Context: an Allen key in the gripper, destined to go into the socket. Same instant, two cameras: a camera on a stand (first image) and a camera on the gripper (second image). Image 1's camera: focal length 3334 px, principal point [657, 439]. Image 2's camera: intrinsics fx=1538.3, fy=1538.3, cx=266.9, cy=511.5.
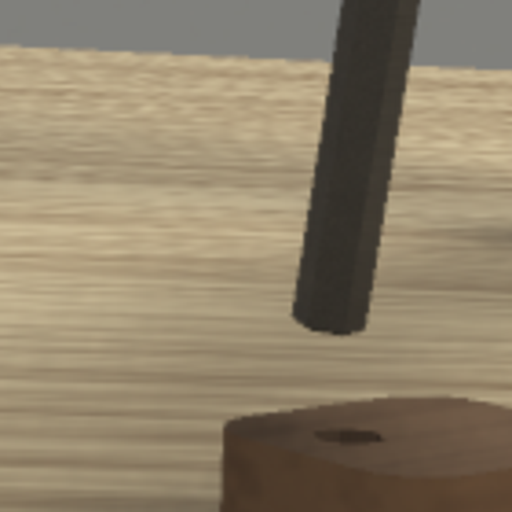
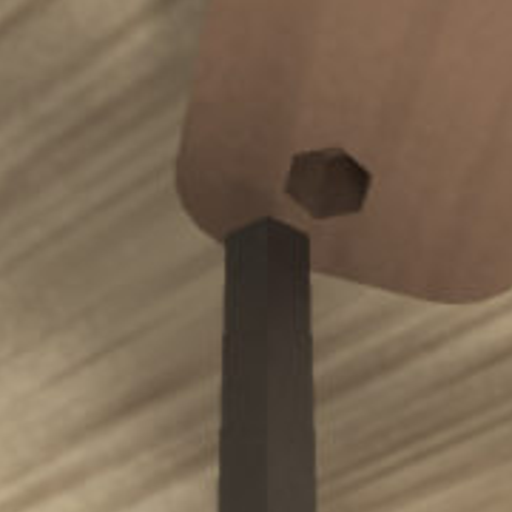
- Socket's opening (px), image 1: [348, 436]
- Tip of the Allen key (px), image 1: [327, 326]
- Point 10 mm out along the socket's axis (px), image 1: [353, 330]
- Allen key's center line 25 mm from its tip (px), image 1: [370, 64]
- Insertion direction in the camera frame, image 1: [-0.06, 0.98, 0.20]
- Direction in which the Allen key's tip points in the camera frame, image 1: [-0.18, 0.95, 0.26]
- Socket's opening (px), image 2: [327, 183]
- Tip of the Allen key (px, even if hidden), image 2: [267, 250]
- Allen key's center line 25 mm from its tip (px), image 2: [267, 497]
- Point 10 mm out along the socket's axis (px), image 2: [313, 263]
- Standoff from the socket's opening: 10 mm
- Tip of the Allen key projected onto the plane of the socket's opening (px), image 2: [284, 172]
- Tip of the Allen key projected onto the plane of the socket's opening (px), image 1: [323, 429]
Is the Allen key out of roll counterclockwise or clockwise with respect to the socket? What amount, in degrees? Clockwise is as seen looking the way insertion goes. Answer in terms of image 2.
Counterclockwise, 12°
